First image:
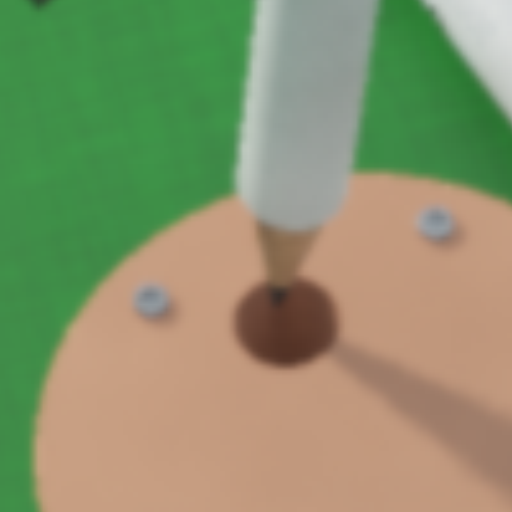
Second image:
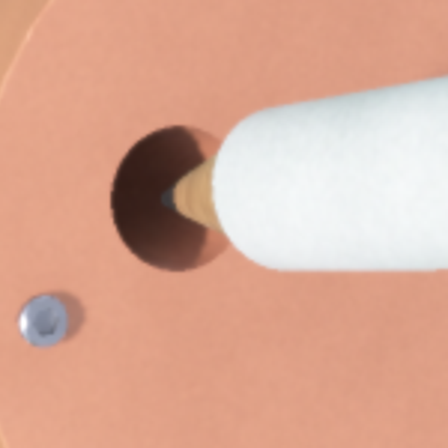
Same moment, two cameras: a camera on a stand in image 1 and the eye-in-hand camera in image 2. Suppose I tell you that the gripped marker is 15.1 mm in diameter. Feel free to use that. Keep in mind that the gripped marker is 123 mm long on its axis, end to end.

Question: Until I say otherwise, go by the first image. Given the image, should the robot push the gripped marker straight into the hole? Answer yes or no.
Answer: No. Tilt the gripped marker's tail end 7 deg left, pivoting on its leading end. Shift the gripped marker 1 mm right and 2 mm to the near side. Then guide it straight in.
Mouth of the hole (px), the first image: (286,321)
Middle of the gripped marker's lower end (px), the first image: (276,302)
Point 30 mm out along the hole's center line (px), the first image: (279,198)
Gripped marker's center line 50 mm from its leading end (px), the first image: (307,76)
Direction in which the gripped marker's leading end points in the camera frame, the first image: [-0.09, 0.41, 0.91]
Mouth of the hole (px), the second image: (178,198)
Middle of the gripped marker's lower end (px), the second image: (167,199)
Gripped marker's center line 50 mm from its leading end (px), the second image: (417,175)
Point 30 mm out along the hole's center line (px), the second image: (300,223)
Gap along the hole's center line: 2 mm
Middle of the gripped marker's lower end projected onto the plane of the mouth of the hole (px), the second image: (159,197)
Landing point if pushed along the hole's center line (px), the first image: (277,311)
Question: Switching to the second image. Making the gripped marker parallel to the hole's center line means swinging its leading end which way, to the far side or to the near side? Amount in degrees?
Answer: Far side, 1 deg
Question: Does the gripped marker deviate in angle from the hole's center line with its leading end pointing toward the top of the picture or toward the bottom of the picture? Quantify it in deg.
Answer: Down, 7 deg
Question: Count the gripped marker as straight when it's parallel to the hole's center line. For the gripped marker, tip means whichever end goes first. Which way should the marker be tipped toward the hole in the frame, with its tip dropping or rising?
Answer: rising
